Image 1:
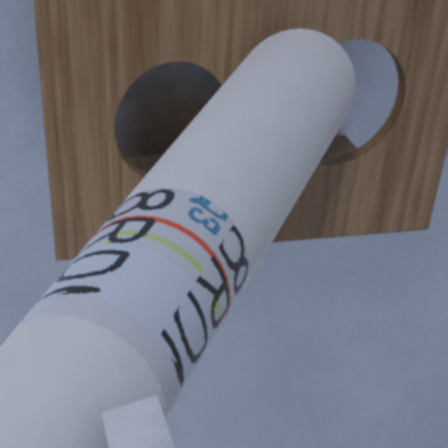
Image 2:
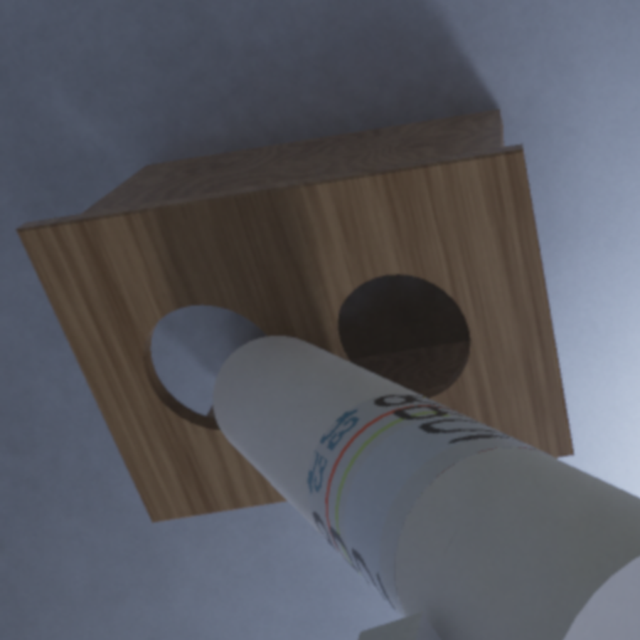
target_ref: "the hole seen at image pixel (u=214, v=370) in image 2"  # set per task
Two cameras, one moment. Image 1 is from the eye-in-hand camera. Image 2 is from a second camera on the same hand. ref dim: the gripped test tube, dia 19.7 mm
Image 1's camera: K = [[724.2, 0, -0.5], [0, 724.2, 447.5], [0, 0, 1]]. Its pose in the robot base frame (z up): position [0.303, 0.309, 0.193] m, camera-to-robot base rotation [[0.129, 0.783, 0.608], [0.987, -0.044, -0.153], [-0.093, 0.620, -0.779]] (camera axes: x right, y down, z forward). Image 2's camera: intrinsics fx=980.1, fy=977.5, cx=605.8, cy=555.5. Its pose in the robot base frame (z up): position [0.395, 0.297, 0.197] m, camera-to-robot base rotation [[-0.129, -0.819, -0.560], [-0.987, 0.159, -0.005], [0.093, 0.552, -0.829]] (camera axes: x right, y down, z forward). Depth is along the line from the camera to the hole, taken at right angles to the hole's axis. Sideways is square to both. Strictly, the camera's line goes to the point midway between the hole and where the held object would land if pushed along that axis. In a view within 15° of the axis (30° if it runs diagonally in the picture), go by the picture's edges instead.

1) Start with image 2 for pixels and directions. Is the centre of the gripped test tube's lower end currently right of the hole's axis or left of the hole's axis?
Right
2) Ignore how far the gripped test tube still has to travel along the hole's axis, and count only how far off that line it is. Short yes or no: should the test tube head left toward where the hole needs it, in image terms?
Yes
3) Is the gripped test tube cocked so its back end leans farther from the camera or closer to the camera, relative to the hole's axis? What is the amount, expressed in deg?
Closer, 25°
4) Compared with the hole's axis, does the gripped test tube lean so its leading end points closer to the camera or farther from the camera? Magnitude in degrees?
Farther, 25°
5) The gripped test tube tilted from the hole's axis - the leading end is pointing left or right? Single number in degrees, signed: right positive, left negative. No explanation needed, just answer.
-14
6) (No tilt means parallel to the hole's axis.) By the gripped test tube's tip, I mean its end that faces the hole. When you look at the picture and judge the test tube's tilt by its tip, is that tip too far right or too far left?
The tip is too far left.
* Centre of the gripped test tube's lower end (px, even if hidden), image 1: [294, 89]
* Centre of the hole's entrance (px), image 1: [341, 105]
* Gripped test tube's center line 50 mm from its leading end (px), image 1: [185, 241]
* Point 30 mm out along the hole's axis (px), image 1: [398, 157]
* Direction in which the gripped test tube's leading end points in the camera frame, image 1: [0.51, -0.68, 0.53]
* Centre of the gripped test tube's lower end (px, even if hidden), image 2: [278, 399]
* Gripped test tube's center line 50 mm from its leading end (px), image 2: [385, 474]
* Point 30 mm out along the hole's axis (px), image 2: [159, 460]
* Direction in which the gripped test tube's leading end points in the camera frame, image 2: [-0.51, -0.30, 0.81]
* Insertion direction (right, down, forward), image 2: [-0.09, -0.55, 0.83]
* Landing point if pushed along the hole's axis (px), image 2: [284, 388]
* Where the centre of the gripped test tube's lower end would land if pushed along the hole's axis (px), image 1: [289, 83]
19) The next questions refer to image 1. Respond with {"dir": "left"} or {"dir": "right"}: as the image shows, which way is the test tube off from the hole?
{"dir": "left"}
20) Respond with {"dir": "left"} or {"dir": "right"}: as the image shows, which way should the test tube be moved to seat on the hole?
{"dir": "right"}
